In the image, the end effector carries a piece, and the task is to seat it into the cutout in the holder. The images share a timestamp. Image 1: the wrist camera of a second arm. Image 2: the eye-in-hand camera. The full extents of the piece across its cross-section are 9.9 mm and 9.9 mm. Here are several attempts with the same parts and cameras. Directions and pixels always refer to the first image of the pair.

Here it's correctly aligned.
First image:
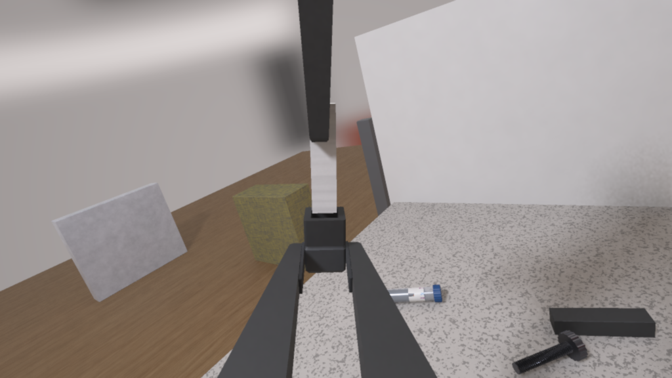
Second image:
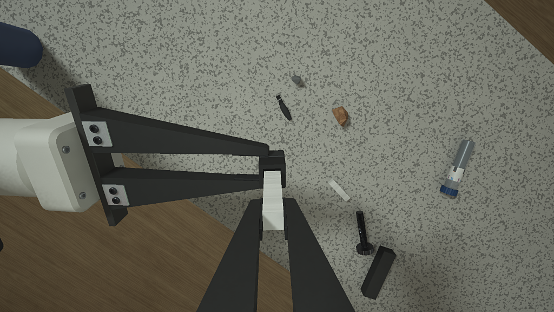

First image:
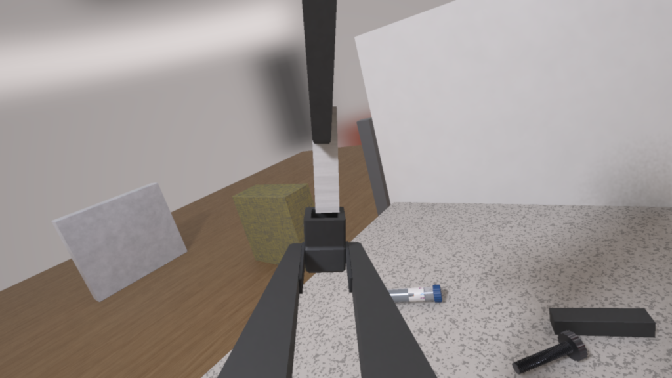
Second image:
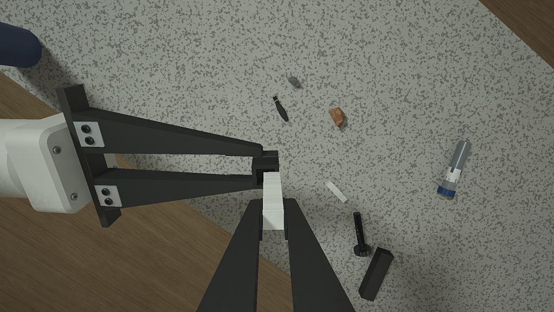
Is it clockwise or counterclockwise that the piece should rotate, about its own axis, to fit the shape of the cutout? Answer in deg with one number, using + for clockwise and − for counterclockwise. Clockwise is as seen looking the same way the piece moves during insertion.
-1
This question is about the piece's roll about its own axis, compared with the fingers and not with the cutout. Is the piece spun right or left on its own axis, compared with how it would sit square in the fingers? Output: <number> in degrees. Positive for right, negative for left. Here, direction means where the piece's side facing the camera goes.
-1
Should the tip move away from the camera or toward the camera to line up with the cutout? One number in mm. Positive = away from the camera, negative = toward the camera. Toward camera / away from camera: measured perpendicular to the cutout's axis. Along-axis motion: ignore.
-3.7
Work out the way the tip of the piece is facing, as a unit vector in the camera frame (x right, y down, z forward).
[0.03, 0.97, 0.26]

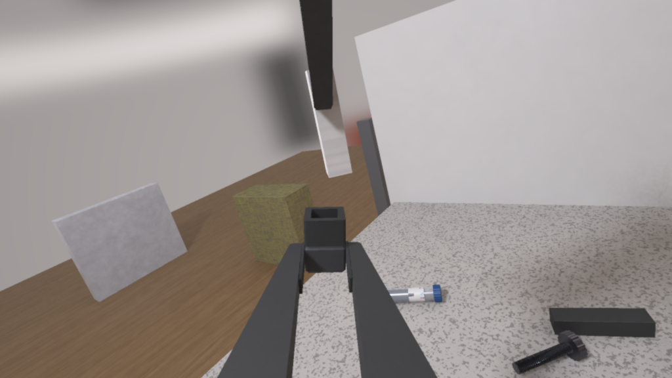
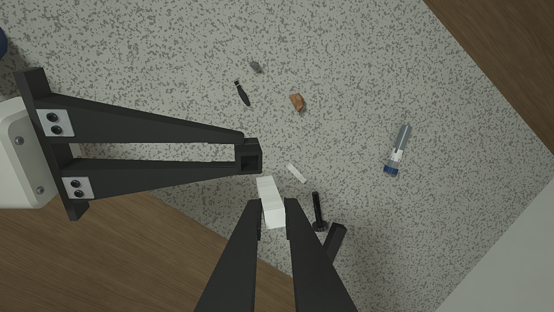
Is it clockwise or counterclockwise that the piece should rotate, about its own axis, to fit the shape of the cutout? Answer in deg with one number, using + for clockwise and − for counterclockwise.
6
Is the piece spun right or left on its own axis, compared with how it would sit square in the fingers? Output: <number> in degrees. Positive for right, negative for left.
4
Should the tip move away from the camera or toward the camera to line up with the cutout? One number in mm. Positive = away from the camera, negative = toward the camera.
-7.8
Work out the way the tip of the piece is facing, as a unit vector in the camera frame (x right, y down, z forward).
[0.19, 0.93, 0.31]

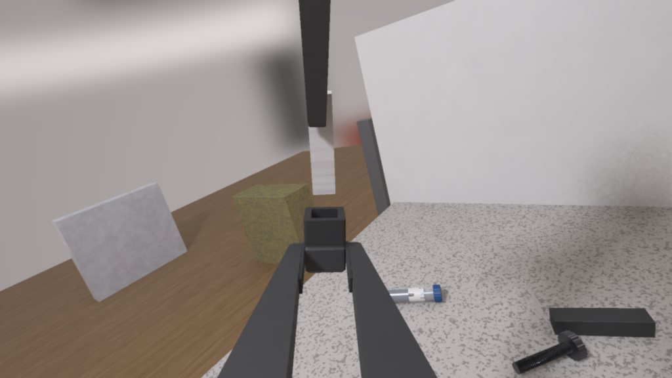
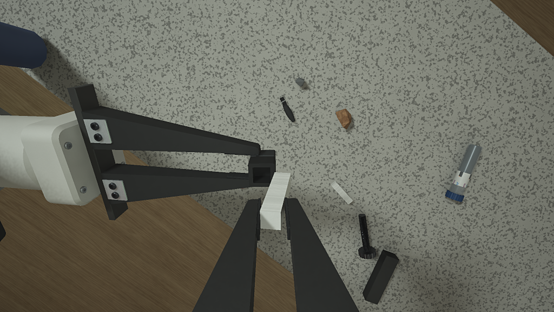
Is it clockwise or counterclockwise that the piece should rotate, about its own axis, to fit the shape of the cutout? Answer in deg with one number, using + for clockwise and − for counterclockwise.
0
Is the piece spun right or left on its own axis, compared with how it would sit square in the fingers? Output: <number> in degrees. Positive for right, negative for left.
0
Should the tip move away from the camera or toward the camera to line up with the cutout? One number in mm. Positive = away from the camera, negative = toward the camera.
-13.5
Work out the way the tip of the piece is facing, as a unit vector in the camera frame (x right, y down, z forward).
[0.03, 0.92, 0.40]

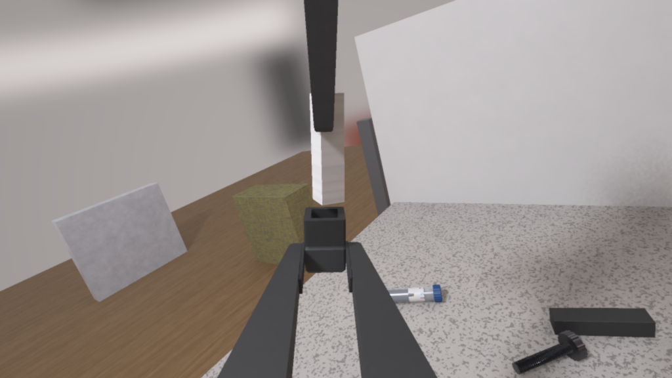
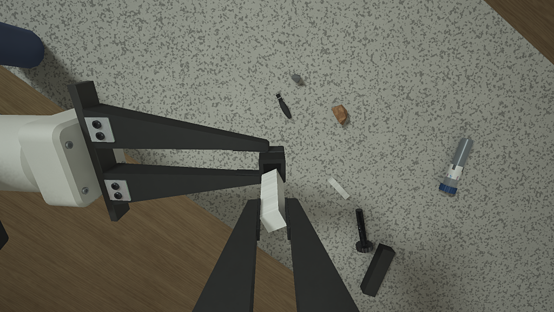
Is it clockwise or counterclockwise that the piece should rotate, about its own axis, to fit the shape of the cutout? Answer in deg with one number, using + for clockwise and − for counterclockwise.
24
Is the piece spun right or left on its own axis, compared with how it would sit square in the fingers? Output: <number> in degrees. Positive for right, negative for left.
24
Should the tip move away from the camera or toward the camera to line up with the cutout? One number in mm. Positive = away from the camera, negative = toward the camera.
0.0
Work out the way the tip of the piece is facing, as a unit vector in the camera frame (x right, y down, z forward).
[0.01, 0.96, 0.27]
